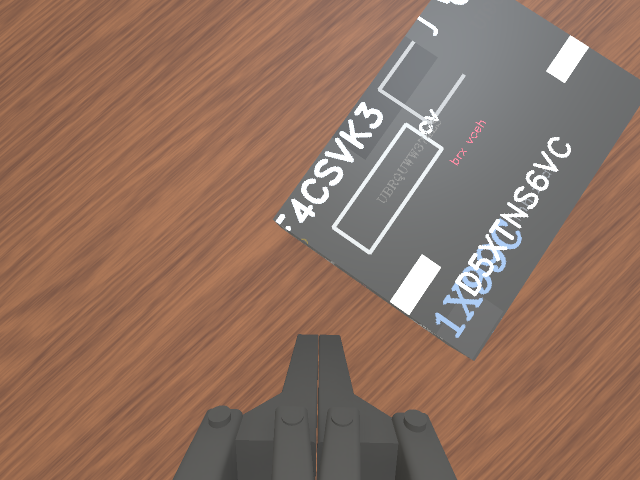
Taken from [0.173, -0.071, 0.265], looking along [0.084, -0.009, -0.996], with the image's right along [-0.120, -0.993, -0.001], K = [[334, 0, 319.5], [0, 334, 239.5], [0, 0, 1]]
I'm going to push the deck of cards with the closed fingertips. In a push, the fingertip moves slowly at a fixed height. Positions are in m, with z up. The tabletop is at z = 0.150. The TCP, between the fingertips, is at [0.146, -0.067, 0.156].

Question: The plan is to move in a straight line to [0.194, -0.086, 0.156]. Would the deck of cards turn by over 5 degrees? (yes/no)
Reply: yes

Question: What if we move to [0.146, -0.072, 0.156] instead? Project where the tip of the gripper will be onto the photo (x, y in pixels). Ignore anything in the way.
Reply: [332, 352]
